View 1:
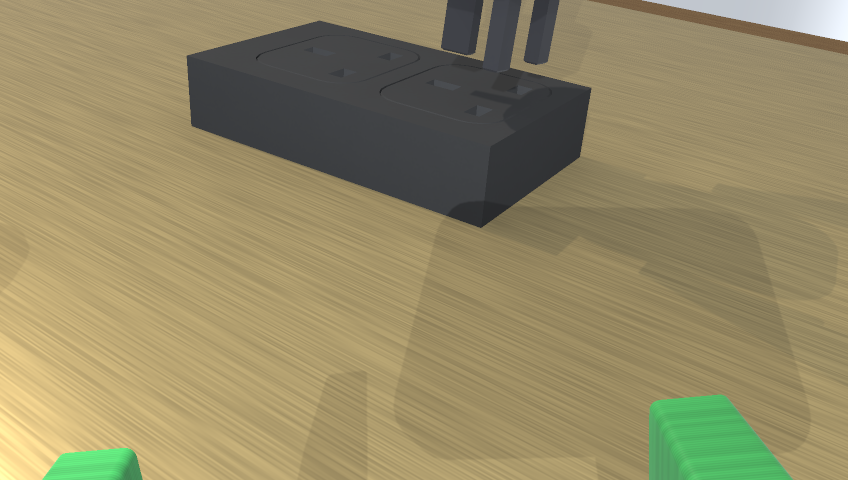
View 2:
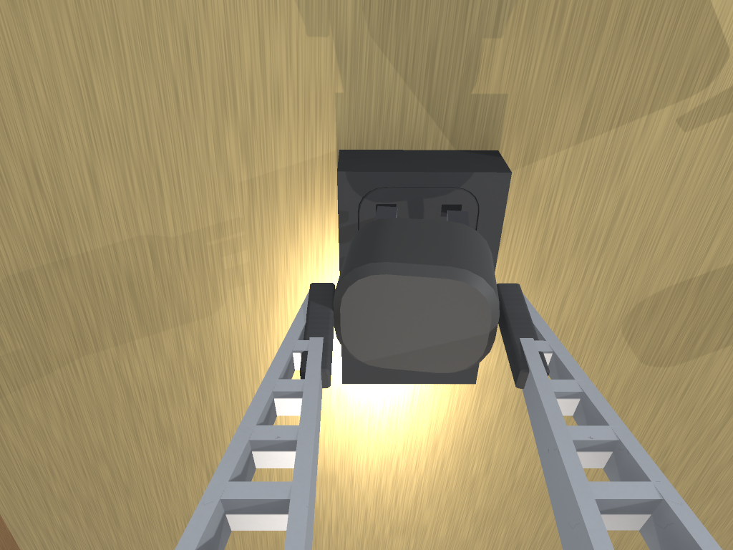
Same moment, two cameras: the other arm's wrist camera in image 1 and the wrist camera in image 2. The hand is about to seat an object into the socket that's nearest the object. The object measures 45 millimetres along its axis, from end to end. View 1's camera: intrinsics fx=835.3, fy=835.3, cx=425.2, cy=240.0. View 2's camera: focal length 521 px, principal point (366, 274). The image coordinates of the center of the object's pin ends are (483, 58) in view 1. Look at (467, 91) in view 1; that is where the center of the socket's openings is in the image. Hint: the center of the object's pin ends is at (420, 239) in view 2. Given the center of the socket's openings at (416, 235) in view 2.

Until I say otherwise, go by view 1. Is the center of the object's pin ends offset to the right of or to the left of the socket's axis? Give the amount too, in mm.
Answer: 3 mm right

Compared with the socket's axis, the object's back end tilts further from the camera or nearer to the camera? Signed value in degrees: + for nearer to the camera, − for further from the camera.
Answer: -6

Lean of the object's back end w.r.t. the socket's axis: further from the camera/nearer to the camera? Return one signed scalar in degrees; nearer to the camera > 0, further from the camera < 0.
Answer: -6

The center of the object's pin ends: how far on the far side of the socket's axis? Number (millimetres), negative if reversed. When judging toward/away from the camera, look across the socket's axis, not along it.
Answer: -2

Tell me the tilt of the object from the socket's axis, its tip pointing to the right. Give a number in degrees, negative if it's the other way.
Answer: -3

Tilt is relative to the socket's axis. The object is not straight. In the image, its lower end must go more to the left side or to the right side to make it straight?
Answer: right
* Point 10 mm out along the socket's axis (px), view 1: (471, 53)
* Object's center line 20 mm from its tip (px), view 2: (417, 272)
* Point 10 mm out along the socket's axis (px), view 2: (419, 249)
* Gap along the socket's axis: 10 mm
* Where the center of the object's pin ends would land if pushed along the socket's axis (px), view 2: (417, 226)
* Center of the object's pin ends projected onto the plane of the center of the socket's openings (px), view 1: (479, 94)

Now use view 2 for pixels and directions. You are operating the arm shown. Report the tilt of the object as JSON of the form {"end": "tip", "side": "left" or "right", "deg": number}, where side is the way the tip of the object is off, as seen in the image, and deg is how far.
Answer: {"end": "tip", "side": "right", "deg": 7}

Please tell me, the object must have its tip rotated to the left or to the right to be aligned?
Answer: To the left.
